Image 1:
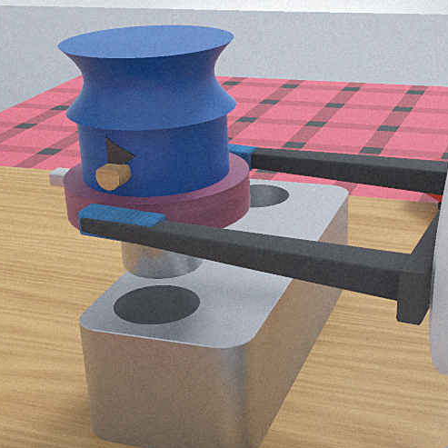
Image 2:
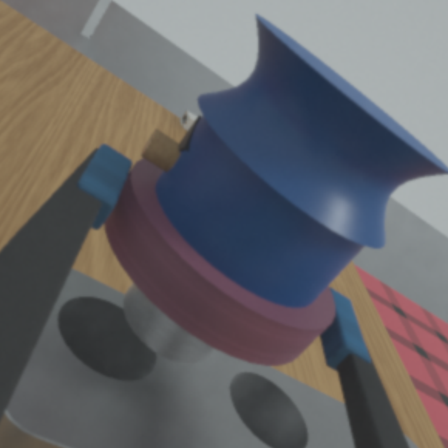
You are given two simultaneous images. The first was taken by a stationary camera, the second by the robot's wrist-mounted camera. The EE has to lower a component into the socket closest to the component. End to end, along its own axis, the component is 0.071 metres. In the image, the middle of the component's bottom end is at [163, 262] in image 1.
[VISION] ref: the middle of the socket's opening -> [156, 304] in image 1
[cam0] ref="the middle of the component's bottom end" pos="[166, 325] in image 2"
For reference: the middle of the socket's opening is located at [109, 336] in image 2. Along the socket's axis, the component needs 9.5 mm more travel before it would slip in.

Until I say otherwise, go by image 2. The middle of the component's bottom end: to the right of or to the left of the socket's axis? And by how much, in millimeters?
10 mm right
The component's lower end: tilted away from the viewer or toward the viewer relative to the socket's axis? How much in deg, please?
0°
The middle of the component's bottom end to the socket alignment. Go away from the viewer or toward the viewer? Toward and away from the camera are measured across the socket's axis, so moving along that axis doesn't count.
toward
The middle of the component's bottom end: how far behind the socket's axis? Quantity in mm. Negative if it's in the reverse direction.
5
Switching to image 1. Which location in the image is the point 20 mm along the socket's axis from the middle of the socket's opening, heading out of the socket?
[151, 246]
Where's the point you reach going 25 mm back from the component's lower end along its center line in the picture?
[157, 189]
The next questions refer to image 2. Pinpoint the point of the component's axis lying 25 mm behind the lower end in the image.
[224, 253]
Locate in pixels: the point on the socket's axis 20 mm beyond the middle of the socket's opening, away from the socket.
[151, 279]
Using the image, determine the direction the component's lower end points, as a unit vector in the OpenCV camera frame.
[-0.58, 0.72, 0.37]
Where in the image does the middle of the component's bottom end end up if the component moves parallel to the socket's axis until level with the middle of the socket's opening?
[147, 349]
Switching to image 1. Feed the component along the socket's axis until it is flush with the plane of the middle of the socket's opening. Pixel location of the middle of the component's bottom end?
[165, 288]
